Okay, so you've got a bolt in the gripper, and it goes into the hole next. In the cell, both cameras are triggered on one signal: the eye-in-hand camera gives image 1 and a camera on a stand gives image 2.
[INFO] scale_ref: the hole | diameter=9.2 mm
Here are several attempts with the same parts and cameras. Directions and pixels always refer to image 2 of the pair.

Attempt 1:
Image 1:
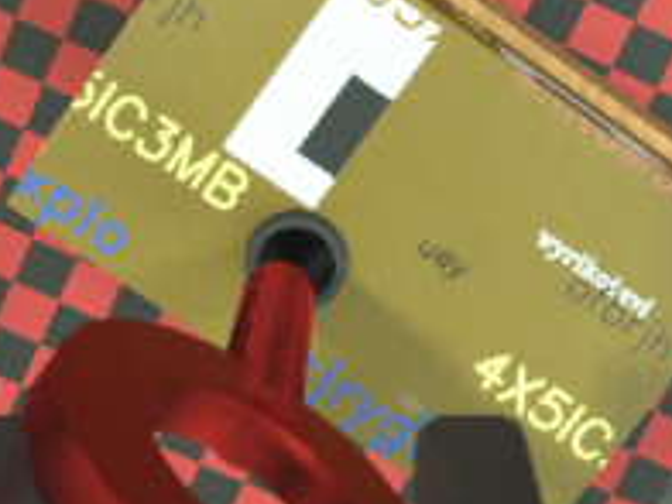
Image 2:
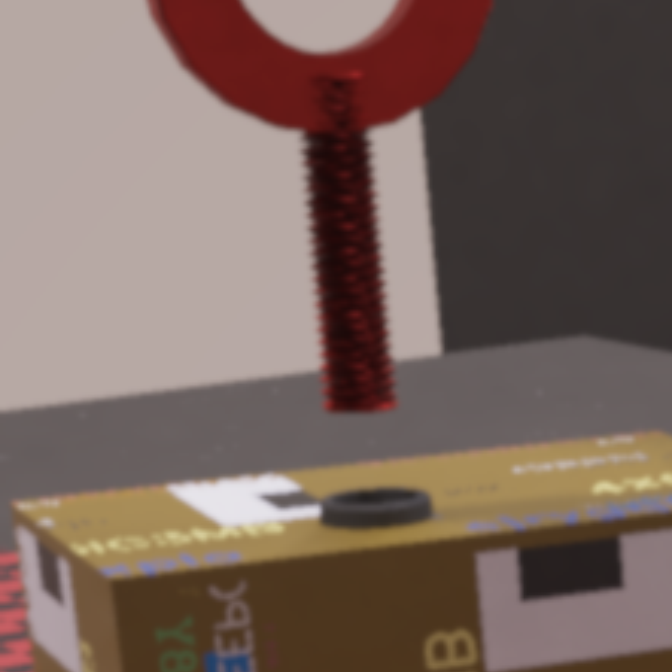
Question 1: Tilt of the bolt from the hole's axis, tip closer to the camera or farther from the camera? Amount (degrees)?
Closer, 0.4 degrees
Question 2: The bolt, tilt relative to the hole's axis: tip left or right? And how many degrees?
Left, 0.3 degrees
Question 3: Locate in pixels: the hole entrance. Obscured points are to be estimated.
(374, 496)

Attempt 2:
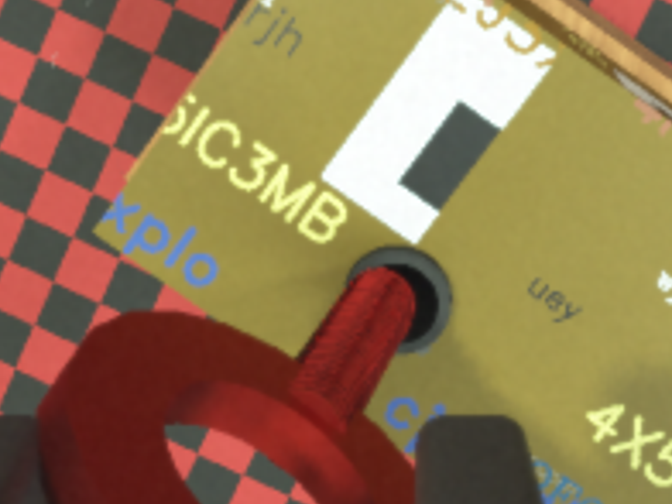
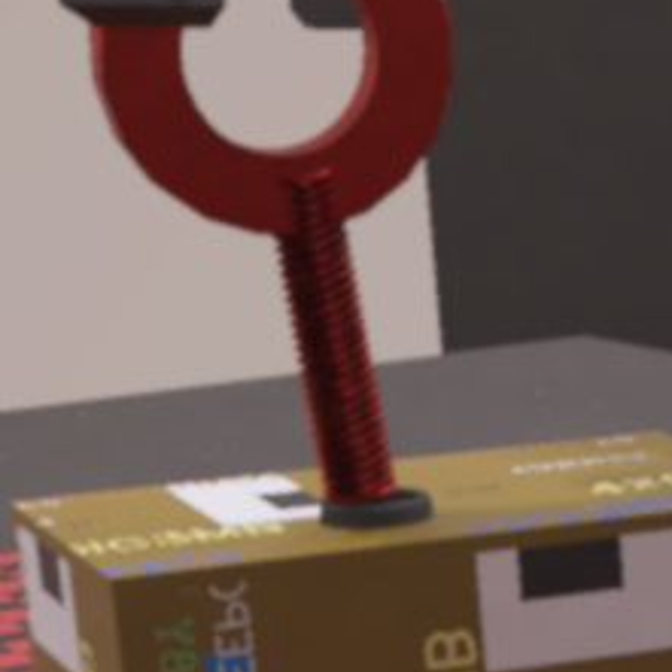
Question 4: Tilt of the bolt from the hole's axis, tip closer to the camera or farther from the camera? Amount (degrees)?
Farther, 6.1 degrees
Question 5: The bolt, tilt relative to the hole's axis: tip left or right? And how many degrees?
Right, 5.2 degrees
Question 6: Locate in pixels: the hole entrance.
(374, 496)

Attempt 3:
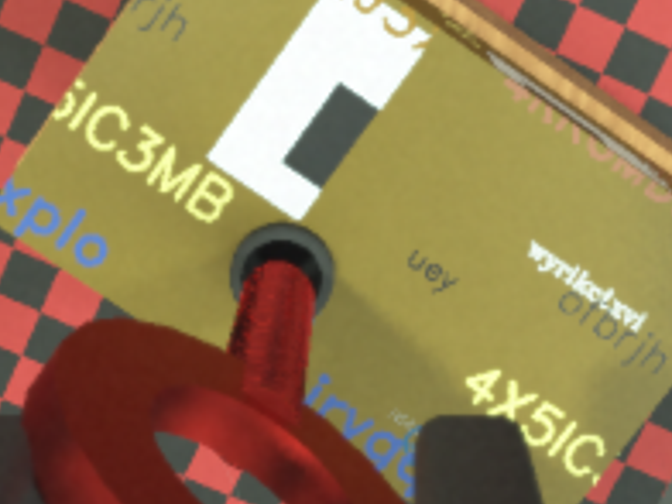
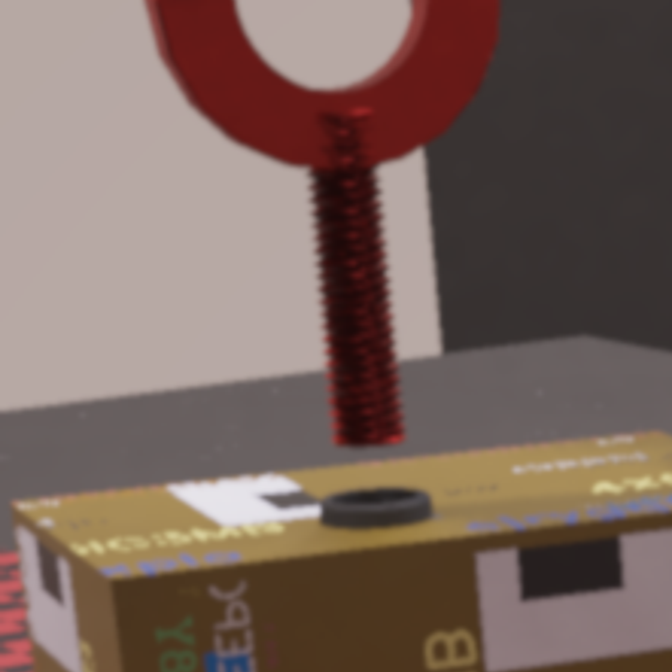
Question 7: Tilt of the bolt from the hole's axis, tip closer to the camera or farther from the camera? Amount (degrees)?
0.0 degrees
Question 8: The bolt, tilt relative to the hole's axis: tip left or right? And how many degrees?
0.0 degrees
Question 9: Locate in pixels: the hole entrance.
(374, 496)

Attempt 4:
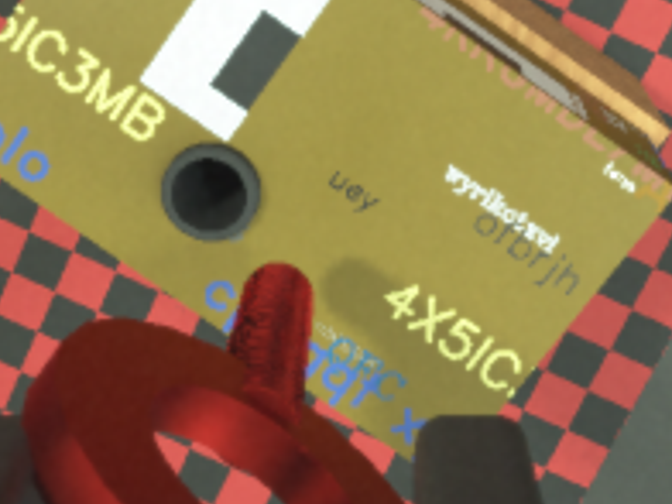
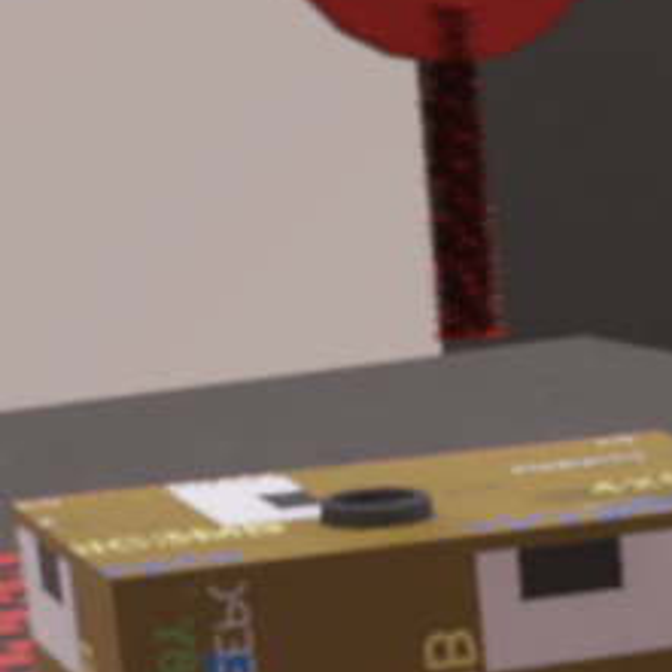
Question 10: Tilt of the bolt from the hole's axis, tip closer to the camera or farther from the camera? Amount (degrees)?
Closer, 4.4 degrees
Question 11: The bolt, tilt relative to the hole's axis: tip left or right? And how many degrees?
Left, 0.7 degrees
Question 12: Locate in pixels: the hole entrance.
(374, 496)
